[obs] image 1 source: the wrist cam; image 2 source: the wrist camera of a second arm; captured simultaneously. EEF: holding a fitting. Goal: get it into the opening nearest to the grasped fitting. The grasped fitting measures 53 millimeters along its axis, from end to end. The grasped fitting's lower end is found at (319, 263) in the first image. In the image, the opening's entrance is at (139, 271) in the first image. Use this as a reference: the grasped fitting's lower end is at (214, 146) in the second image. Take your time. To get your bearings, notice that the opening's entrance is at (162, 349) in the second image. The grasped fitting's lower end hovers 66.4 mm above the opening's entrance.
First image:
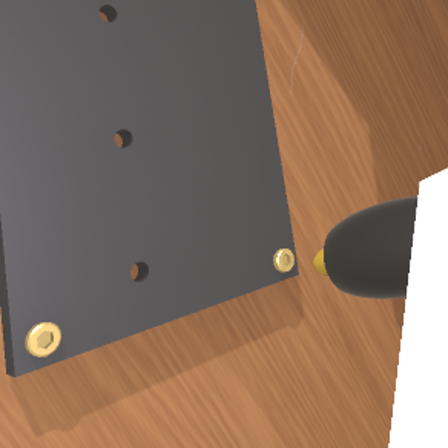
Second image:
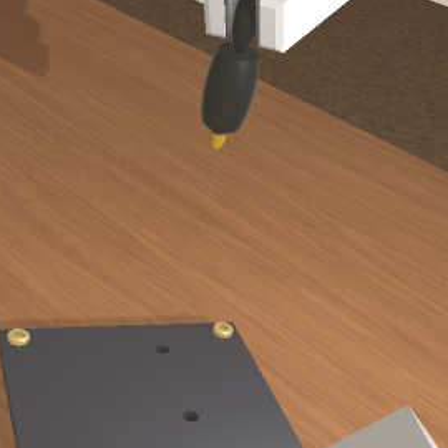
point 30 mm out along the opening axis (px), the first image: (210, 272)
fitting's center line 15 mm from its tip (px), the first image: (390, 249)
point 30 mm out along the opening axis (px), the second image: (176, 264)
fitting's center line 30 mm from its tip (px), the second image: (243, 31)
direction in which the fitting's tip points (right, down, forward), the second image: [-0.20, 0.70, 0.69]
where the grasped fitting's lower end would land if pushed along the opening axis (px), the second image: (176, 353)
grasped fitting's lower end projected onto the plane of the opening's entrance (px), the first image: (122, 265)

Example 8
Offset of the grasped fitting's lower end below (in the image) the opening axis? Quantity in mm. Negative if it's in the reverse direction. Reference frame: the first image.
-1.5

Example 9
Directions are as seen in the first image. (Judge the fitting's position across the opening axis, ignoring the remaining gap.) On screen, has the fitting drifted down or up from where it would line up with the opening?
Up

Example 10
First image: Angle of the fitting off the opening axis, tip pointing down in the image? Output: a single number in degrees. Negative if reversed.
7

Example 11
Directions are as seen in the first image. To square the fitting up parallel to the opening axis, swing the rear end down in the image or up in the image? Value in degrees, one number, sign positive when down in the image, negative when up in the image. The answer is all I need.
7

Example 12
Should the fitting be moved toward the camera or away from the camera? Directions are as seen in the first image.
away from the camera

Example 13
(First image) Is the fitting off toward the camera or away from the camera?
toward the camera
